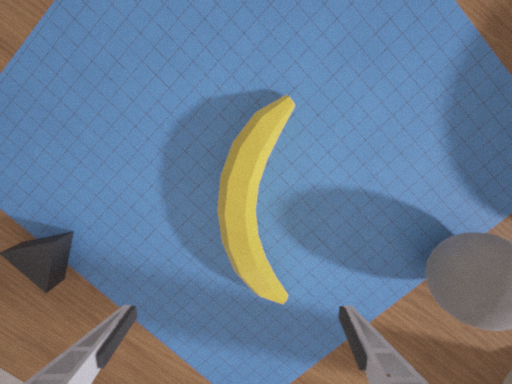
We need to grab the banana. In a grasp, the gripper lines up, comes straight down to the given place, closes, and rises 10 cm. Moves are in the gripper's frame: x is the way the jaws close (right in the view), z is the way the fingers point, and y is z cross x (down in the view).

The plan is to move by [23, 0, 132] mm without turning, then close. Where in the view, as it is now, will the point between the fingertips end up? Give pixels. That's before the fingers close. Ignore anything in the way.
[278, 211]

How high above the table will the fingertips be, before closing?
10 mm

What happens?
A finger hits the banana on the way in.
